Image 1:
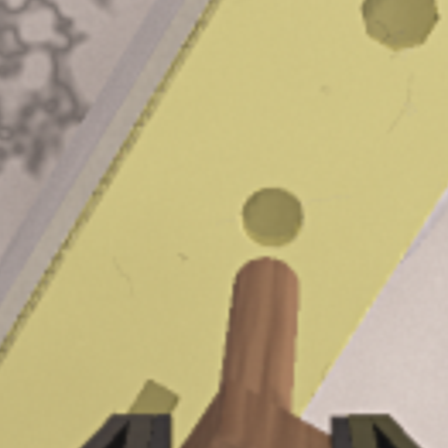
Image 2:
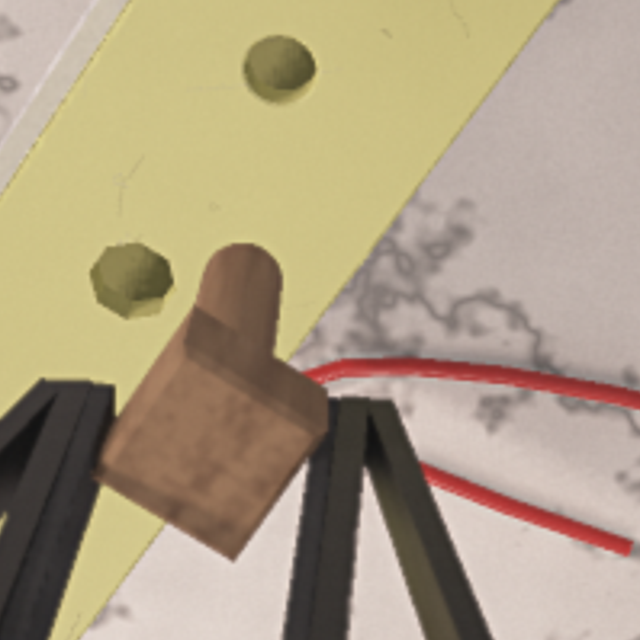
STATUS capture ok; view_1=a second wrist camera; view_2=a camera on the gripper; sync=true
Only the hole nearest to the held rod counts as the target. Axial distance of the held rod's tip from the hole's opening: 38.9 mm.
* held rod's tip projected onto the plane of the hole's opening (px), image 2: x=288, y=103
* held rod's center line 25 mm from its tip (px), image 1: x=252, y=426
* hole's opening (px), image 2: x=280, y=70
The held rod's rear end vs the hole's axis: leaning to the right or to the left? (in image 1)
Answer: left
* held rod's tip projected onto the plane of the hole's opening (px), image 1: x=264, y=189
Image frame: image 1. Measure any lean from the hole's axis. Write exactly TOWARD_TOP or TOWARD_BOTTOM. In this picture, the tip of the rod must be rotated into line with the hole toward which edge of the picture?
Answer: TOWARD_BOTTOM
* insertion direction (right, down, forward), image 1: [0.00, -0.20, 0.98]
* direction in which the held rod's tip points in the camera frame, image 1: [0.05, -0.36, 0.93]
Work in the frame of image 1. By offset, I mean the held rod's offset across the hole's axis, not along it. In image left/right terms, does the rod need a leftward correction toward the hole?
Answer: No
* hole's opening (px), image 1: x=271, y=217
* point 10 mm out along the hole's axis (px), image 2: x=270, y=107
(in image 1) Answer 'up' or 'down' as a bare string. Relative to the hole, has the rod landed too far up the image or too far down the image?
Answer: up
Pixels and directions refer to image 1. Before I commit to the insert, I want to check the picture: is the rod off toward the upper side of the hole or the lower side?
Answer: It's off toward the upper side in the picture.
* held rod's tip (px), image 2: x=243, y=280
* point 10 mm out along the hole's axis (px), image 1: x=272, y=240
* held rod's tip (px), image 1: x=266, y=286
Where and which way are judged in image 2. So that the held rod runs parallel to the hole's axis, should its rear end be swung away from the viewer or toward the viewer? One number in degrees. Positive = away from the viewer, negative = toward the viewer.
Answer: 10
